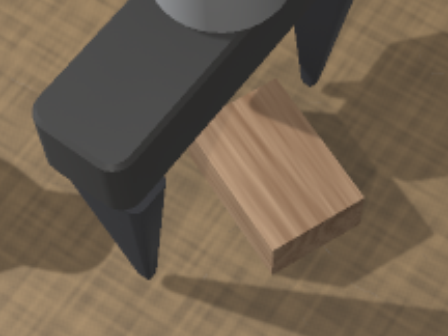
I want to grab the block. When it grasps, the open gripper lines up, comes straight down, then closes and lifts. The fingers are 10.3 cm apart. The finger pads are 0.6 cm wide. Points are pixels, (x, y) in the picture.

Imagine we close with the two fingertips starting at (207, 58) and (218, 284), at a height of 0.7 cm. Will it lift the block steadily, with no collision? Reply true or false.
false
